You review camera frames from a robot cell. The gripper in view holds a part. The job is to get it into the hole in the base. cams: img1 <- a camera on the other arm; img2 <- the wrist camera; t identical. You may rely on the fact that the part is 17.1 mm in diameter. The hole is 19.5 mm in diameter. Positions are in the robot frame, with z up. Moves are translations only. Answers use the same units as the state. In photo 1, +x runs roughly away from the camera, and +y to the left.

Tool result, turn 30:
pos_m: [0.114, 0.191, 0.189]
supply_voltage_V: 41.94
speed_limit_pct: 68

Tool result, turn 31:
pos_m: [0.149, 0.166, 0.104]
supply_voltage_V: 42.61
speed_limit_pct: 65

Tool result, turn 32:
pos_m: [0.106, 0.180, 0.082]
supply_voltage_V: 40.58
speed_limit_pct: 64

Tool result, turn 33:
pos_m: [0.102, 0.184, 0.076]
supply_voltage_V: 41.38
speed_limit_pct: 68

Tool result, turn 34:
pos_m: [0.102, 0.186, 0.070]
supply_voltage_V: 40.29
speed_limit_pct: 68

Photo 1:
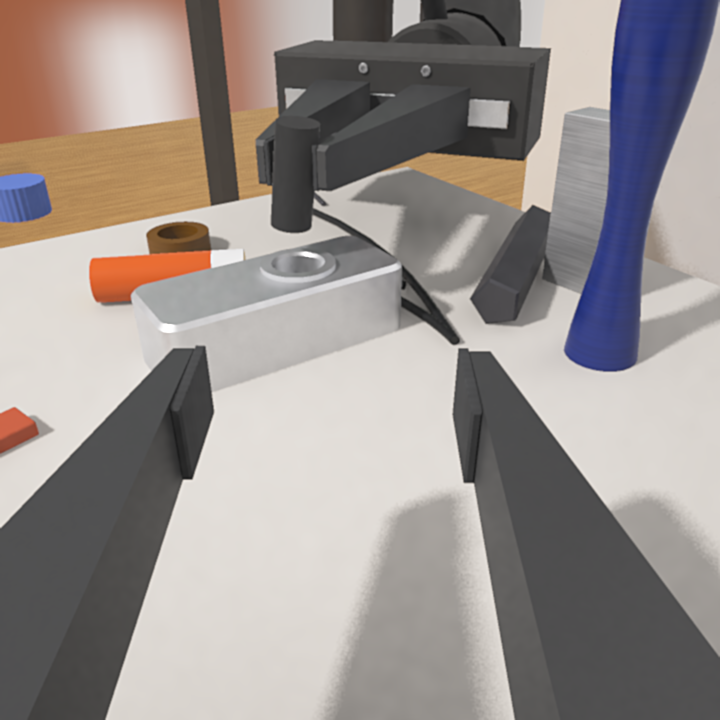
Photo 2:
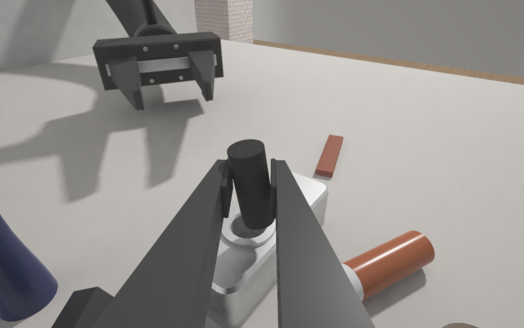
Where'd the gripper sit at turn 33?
[0.102, 0.184, 0.076]
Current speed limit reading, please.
68%
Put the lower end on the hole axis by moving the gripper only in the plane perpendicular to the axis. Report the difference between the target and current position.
[-0.010, -0.002, 0.000]
